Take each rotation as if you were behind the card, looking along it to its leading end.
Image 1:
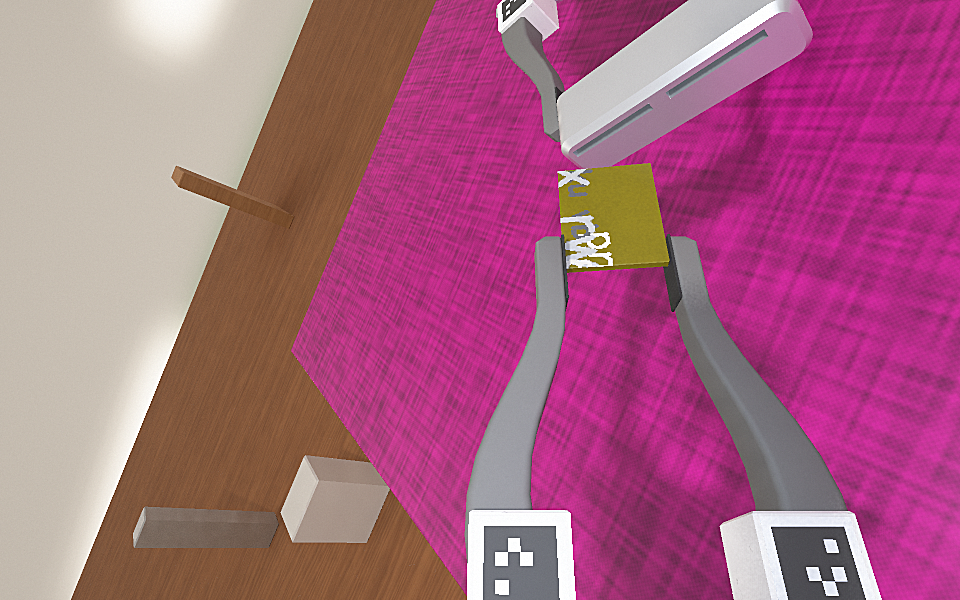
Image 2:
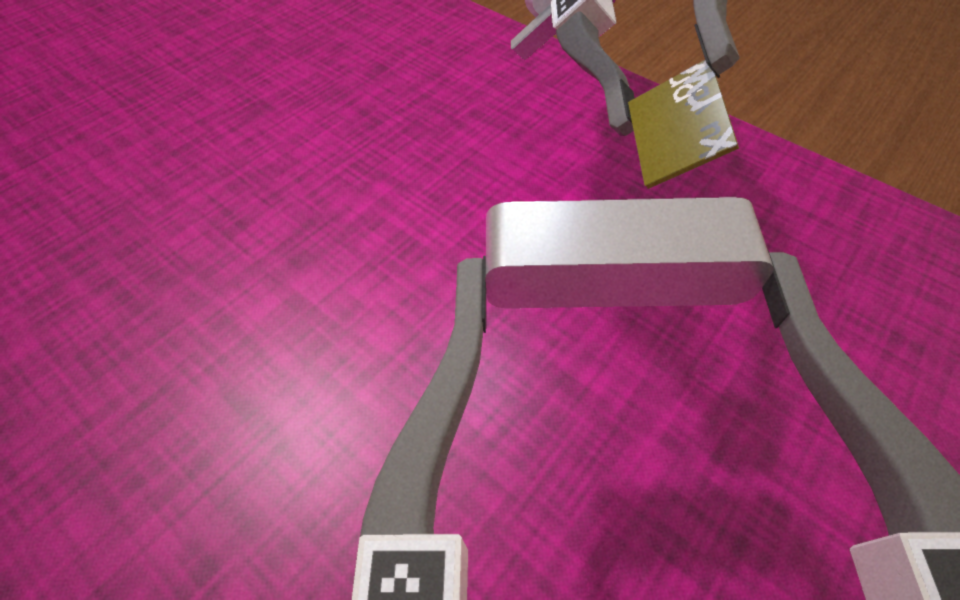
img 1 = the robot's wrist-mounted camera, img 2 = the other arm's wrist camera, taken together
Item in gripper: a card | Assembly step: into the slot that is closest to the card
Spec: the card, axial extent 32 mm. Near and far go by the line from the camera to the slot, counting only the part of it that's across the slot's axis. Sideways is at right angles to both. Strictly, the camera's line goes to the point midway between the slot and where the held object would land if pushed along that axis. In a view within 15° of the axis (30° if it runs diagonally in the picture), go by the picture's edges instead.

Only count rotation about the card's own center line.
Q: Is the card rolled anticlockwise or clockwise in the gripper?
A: Anticlockwise
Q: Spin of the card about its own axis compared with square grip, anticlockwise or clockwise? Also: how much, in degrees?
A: 7.6° anticlockwise
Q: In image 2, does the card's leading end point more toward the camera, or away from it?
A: Toward
